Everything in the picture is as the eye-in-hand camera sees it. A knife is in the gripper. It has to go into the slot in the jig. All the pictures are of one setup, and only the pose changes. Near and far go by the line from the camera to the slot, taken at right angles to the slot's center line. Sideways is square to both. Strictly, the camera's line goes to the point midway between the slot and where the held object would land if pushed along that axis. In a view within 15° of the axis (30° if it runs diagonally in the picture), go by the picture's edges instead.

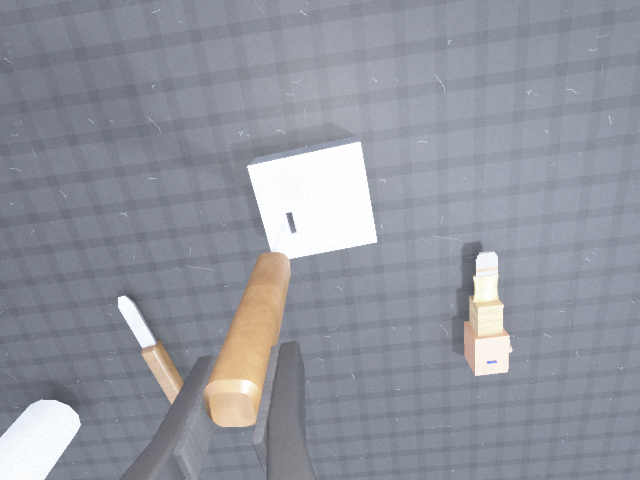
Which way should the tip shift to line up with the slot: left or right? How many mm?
Right, 3 mm
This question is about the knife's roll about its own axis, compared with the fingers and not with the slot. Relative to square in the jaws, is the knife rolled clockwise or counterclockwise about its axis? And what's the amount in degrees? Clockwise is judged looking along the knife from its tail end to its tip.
Clockwise, 10°
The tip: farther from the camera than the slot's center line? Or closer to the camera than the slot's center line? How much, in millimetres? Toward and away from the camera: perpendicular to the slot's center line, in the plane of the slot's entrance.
Closer, 5 mm
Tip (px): x=284, y=229

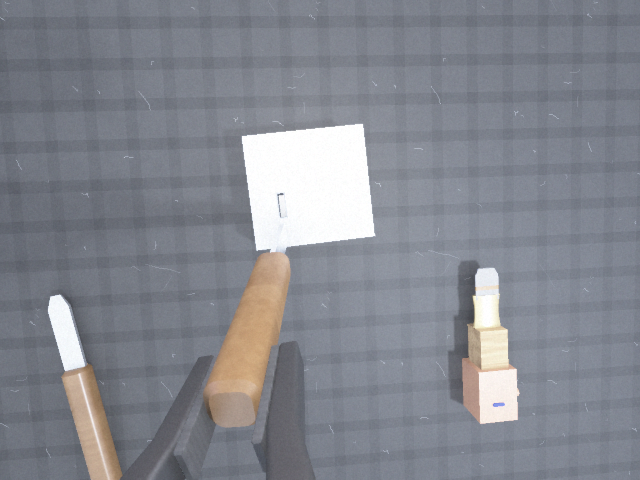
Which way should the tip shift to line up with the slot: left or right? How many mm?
Left, 2 mm
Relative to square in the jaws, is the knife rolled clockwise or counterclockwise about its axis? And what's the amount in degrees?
Clockwise, 7°
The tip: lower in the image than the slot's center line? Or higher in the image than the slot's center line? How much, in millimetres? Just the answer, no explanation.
Lower, 14 mm
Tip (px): x=284, y=229

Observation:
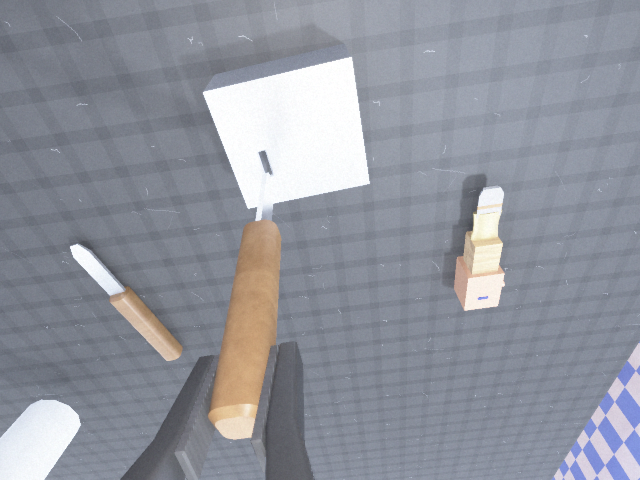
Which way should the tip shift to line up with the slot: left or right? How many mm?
Left, 3 mm
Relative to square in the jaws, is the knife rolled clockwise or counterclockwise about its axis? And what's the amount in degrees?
0°
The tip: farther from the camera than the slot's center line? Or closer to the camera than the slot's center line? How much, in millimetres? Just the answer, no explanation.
Farther, 5 mm
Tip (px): x=269, y=177

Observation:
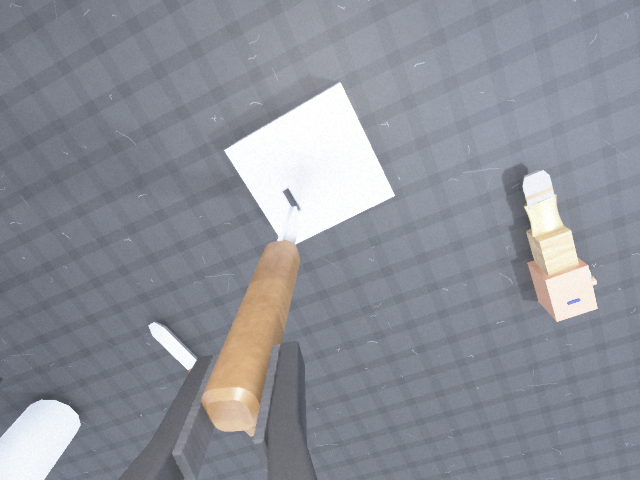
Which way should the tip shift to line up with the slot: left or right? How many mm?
Left, 5 mm
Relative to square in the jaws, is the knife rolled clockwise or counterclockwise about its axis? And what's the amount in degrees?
0°
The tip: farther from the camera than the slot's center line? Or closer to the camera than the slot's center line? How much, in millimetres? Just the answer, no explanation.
Farther, 4 mm
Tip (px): x=296, y=211

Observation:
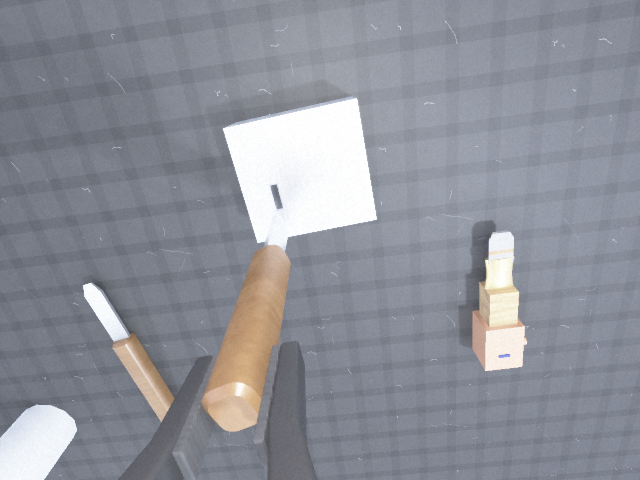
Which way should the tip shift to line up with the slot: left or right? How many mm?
Left, 7 mm
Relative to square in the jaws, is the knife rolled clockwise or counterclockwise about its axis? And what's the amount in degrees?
Counterclockwise, 16°
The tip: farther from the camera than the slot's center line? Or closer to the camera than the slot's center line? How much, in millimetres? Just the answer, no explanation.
Farther, 11 mm
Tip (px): x=282, y=219

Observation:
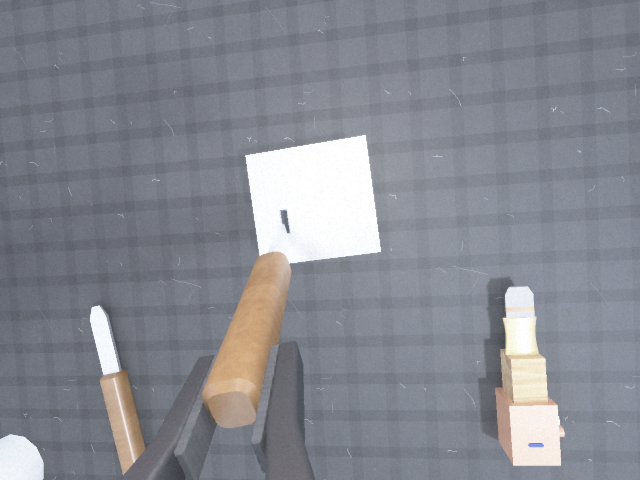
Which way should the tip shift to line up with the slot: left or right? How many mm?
Left, 1 mm
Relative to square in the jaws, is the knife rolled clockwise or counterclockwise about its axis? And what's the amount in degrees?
Counterclockwise, 2°
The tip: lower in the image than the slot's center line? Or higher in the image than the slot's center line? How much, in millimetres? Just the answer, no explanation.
Lower, 4 mm
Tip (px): x=284, y=229

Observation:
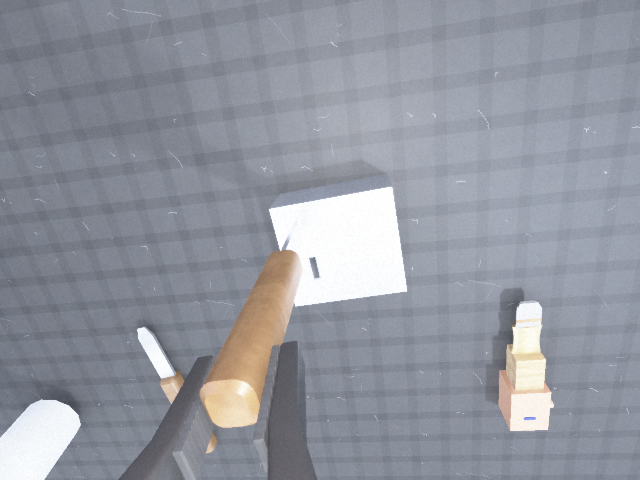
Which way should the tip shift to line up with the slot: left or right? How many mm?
Right, 14 mm
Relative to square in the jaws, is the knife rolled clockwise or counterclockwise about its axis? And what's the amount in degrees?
0°
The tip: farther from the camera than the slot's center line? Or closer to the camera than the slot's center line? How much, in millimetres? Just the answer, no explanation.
Closer, 24 mm
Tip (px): x=300, y=226

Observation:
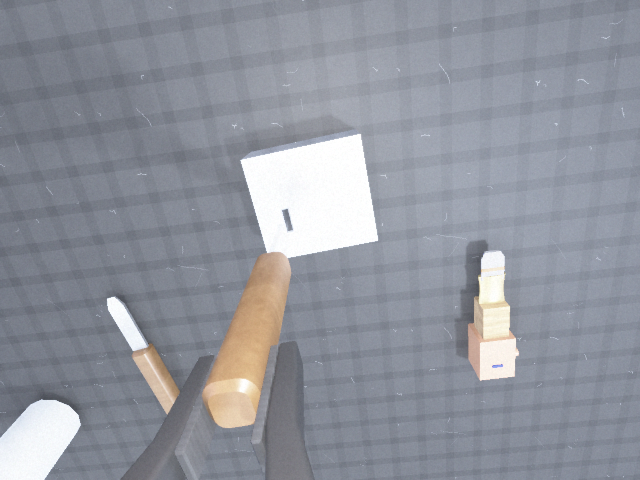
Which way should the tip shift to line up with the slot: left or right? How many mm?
0 mm
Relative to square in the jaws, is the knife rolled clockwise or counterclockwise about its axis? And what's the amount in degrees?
0°
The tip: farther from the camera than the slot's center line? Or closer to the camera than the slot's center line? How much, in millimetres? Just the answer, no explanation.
0 mm
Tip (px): x=284, y=229
